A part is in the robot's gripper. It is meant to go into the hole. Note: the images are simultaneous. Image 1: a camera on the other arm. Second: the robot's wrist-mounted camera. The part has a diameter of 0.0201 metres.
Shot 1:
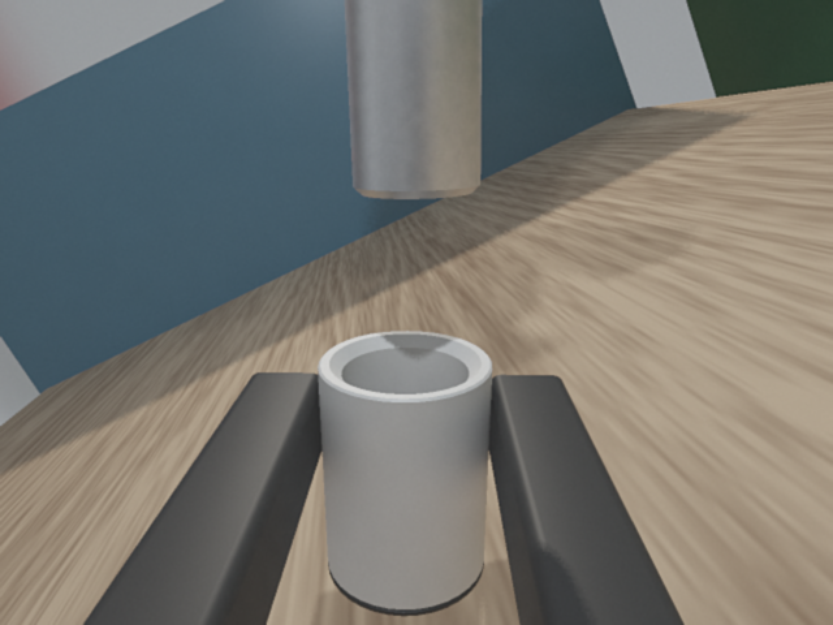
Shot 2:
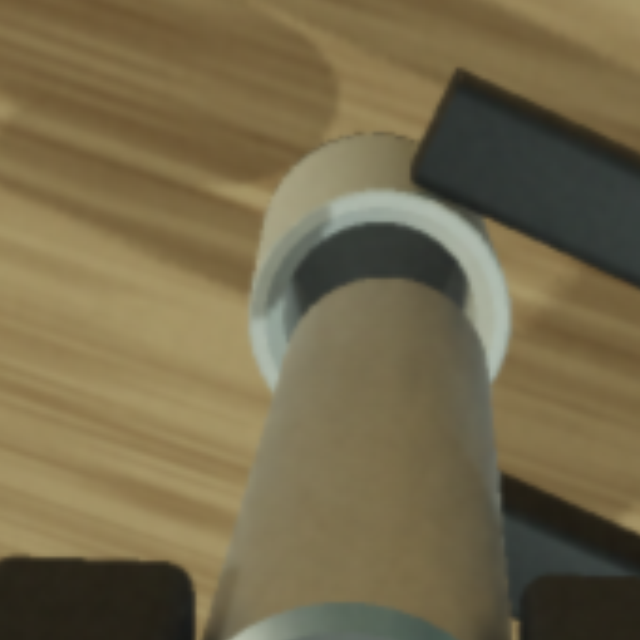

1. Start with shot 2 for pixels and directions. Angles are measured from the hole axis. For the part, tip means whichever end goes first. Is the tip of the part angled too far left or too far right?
Too far right
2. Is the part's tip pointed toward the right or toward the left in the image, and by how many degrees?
Toward the right, 3°
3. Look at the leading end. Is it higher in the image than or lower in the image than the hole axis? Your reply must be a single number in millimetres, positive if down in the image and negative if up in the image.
-2.1
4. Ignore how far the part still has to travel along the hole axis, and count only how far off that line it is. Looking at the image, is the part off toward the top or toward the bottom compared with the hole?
It's off toward the top of the image.
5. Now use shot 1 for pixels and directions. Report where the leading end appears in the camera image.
x=416, y=192
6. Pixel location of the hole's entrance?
x=405, y=360
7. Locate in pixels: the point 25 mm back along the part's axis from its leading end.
x=413, y=21
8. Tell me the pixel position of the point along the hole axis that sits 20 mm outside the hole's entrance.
x=404, y=246
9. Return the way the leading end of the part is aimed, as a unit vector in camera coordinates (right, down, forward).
[0.02, 0.96, 0.28]
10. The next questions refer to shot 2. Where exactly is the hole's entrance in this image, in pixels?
x=379, y=320
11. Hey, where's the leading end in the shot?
x=386, y=374
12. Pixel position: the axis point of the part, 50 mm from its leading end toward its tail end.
x=366, y=567
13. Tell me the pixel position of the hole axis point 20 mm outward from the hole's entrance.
x=383, y=370
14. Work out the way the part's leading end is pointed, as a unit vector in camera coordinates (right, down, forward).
[0.05, -0.28, 0.96]
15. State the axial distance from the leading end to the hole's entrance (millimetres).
28.6 mm
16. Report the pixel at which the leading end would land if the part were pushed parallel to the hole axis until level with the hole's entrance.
x=379, y=302
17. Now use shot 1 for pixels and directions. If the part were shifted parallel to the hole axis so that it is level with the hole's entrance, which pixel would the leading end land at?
x=416, y=358
